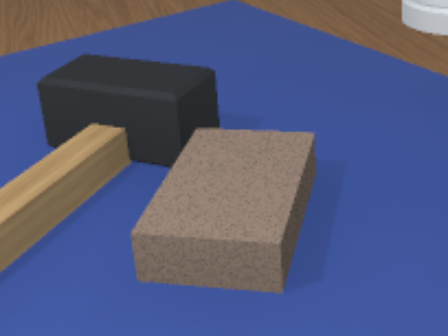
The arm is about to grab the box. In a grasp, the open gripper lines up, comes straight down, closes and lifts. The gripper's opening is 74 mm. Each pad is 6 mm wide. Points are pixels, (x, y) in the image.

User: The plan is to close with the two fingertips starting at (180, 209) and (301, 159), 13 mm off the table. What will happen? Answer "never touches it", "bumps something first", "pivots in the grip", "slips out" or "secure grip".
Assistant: bumps something first
